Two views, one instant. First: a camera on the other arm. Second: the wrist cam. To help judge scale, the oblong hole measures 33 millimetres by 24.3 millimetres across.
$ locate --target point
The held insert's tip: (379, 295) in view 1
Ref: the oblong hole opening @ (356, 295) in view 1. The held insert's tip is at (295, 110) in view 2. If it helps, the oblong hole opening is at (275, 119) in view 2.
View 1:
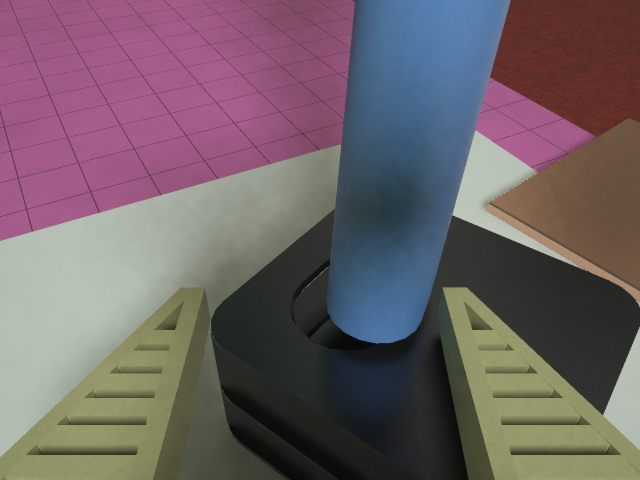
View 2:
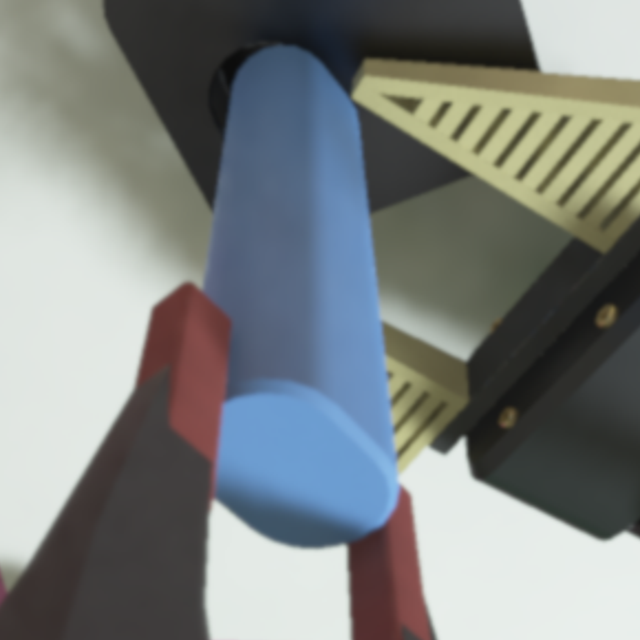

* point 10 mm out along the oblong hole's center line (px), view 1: (358, 264)
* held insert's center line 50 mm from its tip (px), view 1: (417, 92)
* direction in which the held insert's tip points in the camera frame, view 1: [-0.06, 0.75, 0.66]
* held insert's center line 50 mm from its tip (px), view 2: (294, 220)
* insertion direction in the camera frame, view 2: [0.05, -0.68, 0.73]
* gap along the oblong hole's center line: 3 mm
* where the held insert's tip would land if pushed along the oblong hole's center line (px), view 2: (296, 105)
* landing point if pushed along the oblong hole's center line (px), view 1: (379, 303)
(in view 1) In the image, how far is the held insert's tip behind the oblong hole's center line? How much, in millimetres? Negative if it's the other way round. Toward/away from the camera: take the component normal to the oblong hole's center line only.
-2
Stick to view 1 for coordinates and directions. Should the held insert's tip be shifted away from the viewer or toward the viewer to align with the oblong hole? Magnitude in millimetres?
away, 2 mm
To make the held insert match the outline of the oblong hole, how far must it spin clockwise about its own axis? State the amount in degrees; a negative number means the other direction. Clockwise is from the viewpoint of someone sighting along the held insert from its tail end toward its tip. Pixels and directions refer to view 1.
+15
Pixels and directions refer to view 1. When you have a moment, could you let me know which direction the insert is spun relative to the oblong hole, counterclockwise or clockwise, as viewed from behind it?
Counterclockwise
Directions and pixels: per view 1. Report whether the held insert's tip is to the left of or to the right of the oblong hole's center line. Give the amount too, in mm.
right, 5 mm
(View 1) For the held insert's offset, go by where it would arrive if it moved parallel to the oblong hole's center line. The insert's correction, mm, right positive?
-5 mm
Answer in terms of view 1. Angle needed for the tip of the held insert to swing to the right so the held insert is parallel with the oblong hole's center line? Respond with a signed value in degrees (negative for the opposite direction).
+3
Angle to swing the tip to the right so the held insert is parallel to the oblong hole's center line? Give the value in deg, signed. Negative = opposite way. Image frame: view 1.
+3
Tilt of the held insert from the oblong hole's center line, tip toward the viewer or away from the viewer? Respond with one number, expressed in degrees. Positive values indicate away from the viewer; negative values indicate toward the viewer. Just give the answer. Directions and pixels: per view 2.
+3
